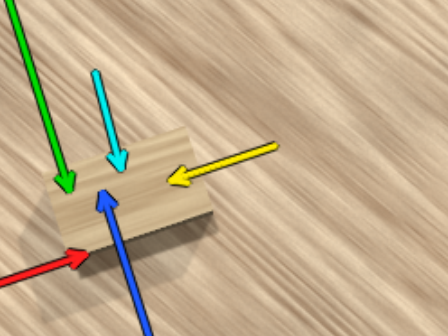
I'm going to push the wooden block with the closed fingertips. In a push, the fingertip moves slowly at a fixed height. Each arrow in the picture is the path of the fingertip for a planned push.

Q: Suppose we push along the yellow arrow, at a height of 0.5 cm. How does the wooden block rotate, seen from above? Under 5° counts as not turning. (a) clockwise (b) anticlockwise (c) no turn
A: c
